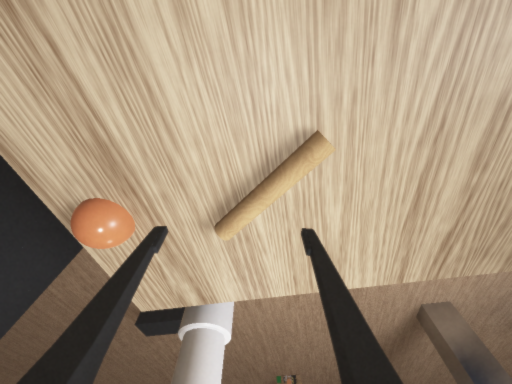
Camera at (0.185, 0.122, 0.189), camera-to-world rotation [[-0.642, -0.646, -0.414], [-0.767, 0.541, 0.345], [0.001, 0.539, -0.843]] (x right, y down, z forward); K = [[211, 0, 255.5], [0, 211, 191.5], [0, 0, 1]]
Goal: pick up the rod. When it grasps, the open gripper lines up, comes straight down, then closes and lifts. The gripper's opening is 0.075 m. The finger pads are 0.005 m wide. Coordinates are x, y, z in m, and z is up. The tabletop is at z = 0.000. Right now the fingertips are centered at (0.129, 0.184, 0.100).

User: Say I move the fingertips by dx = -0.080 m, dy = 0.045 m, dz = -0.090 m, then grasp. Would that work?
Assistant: No

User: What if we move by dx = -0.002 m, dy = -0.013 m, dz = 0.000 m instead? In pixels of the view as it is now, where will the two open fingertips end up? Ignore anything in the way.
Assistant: (185, 218) and (323, 220)

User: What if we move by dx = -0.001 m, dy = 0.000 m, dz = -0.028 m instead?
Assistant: (184, 201) and (294, 203)

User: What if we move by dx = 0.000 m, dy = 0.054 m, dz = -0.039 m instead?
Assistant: (143, 227) and (236, 229)

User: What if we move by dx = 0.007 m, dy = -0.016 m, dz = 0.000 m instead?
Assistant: (175, 206) and (318, 209)

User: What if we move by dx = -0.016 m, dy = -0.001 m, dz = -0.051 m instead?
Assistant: (207, 195) and (301, 197)

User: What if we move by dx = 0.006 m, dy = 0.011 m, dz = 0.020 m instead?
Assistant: (129, 261) and (282, 263)

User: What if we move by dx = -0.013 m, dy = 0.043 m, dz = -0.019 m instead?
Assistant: (155, 249) and (257, 250)
